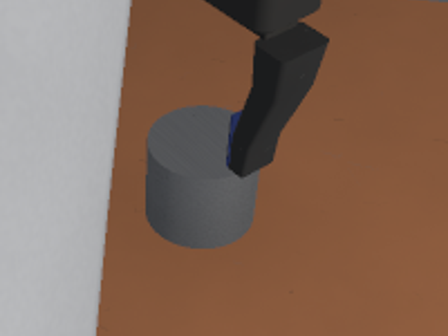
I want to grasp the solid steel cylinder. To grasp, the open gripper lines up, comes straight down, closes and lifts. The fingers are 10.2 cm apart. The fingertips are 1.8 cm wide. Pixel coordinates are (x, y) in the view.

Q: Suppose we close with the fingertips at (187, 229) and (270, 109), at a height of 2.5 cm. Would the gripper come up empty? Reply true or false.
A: false
